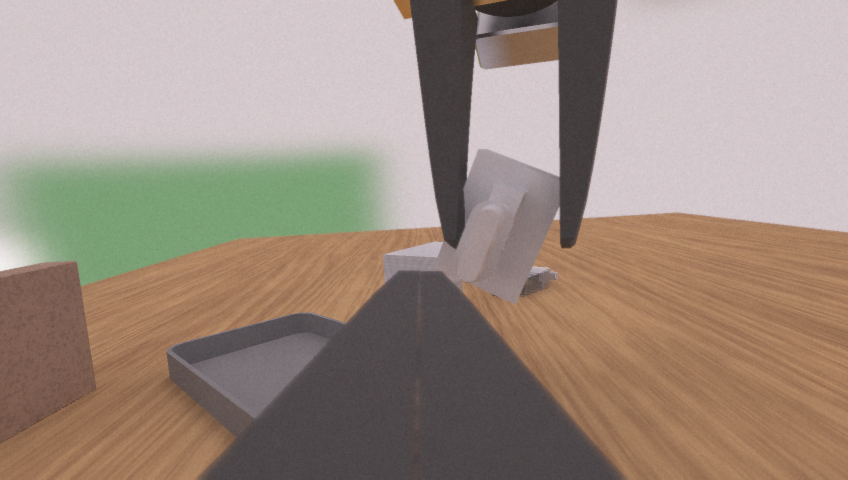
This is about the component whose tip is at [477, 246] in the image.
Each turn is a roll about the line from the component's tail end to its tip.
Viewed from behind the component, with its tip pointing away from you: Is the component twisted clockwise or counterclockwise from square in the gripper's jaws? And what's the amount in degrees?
Counterclockwise, 25°
